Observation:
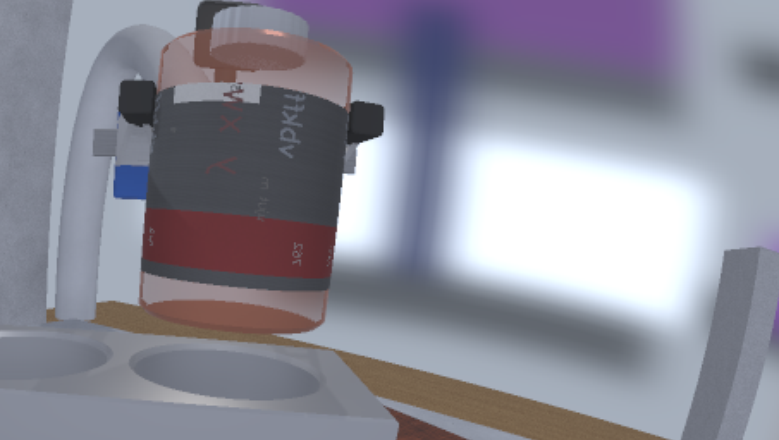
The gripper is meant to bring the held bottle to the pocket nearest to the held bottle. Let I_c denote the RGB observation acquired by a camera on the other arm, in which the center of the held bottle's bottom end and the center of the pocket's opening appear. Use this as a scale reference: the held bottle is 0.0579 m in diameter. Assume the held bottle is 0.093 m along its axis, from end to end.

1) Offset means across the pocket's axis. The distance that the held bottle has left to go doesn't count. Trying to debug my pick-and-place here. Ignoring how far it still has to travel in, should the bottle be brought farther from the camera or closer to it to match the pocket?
Farther
